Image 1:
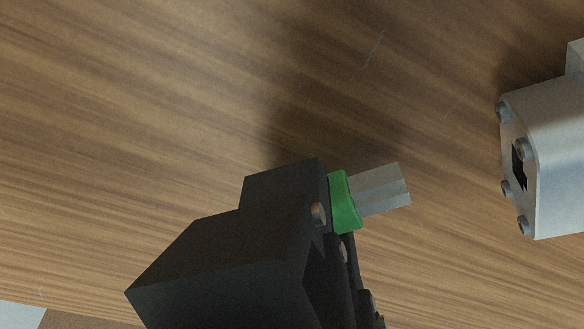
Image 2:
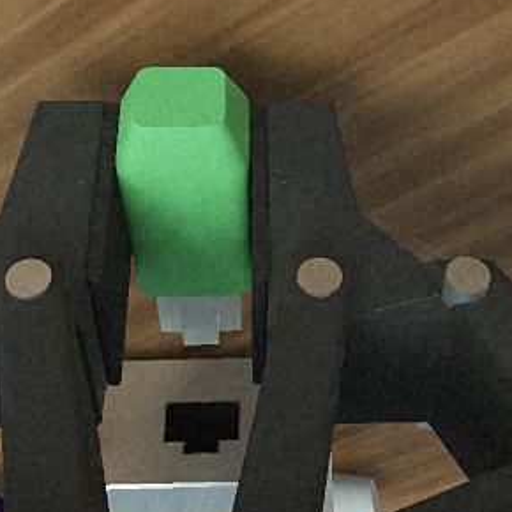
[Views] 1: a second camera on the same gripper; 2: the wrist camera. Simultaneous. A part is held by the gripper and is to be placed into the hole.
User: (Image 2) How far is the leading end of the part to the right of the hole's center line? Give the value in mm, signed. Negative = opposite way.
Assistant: 2.5
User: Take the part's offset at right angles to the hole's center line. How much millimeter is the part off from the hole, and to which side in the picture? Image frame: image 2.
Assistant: 2.5 mm to the right
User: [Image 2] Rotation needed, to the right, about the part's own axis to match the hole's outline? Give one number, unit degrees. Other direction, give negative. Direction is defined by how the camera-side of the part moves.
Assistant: -0.7
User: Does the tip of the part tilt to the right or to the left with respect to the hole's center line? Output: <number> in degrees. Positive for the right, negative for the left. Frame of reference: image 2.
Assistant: -0.9
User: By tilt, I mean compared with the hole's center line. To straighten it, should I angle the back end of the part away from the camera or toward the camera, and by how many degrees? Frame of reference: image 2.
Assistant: Away from the camera, 5.0 degrees
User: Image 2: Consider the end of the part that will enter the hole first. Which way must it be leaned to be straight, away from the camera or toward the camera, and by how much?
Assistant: Toward the camera, 5.0°
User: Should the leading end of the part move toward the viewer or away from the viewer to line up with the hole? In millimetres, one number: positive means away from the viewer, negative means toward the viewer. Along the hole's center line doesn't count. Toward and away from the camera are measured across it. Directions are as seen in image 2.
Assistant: -1.9
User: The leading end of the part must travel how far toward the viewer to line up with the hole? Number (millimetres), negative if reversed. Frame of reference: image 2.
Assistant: 1.9
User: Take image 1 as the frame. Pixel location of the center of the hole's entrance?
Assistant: (517, 167)
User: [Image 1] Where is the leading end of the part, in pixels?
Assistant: (404, 182)
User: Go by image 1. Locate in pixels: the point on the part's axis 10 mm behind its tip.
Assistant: (370, 193)
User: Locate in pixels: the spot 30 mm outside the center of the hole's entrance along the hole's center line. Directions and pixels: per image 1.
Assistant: (400, 195)
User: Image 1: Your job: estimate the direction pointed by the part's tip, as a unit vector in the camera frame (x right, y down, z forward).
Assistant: [0.92, -0.31, -0.24]
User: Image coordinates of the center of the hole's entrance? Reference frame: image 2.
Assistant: (202, 421)
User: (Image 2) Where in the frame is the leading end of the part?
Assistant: (202, 312)
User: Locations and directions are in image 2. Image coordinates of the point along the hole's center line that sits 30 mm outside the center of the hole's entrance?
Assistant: (185, 317)
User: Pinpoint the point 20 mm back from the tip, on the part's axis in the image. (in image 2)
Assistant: (194, 235)
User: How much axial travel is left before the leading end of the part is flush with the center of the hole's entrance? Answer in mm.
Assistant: 27.8 mm
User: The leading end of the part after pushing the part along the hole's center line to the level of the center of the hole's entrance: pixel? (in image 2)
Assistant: (215, 408)
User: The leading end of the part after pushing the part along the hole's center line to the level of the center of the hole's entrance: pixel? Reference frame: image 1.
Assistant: (513, 155)
